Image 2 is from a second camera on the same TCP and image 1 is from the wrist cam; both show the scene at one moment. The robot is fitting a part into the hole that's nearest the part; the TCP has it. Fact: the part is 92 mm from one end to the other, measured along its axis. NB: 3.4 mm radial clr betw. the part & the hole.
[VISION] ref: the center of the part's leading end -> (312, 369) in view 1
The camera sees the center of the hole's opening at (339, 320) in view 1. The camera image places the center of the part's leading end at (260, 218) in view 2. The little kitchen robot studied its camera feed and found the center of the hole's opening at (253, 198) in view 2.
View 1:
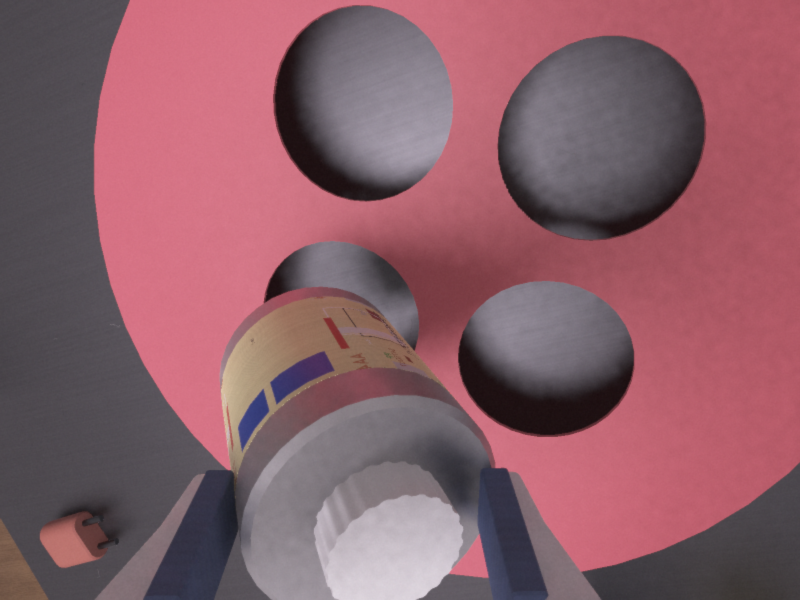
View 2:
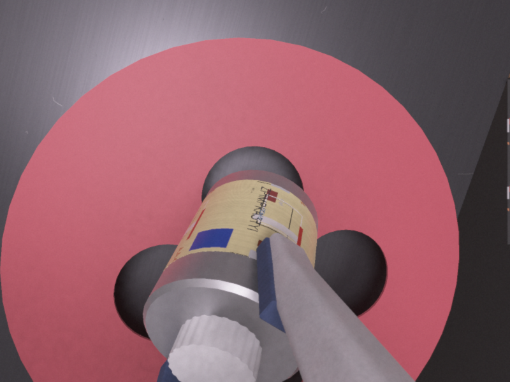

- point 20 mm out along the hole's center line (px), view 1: (324, 338)
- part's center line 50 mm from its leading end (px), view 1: (348, 447)
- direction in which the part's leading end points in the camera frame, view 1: [-0.34, -0.34, 0.88]
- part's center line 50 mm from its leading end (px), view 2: (238, 284)
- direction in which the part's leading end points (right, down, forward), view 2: [0.20, -0.54, 0.82]
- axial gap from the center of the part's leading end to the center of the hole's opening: 47.0 mm
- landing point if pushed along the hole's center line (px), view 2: (249, 203)
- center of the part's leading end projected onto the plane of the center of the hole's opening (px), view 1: (349, 322)

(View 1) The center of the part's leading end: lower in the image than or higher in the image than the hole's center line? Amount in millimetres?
lower, 0.4 mm

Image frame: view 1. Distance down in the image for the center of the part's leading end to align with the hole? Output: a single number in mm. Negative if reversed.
-0.4

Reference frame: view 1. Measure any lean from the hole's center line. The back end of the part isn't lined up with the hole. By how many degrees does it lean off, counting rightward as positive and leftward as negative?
+31.7°

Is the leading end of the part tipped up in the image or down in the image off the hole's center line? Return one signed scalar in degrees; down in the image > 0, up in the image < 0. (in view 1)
-1.7

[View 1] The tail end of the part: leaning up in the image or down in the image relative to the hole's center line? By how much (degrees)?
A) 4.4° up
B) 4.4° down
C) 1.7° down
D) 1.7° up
C
